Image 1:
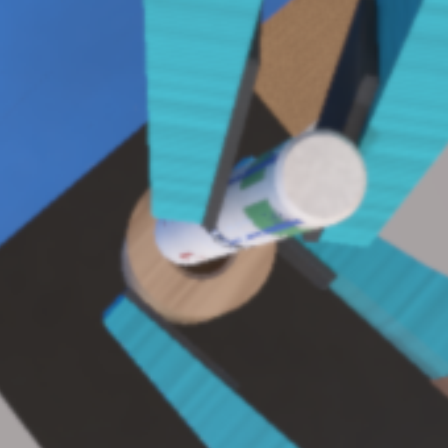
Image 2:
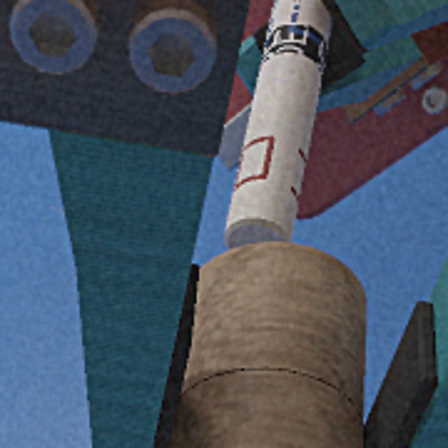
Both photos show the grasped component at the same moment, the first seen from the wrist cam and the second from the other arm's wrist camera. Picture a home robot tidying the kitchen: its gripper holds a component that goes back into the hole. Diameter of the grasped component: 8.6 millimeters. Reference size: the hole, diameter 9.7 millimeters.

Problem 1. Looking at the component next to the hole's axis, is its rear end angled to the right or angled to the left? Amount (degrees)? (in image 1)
8° right

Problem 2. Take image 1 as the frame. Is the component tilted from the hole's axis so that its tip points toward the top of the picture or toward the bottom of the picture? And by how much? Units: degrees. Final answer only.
1° up

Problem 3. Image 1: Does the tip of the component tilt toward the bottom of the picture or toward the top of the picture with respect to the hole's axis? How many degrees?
1° up
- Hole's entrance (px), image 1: (201, 241)
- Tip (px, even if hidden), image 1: (184, 233)
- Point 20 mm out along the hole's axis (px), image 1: (215, 225)
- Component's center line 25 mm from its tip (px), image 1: (229, 214)
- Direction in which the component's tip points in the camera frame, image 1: [-0.16, -0.01, 0.99]
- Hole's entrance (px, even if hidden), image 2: (274, 311)
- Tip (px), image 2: (256, 245)
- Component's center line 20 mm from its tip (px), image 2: (280, 125)
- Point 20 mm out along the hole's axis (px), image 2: (283, 193)
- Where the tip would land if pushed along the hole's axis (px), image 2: (249, 321)
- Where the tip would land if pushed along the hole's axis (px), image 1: (177, 243)

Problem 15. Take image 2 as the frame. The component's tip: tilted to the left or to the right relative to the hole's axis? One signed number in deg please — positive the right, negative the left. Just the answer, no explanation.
-5

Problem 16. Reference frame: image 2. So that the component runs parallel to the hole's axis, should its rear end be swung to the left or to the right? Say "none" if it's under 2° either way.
Left
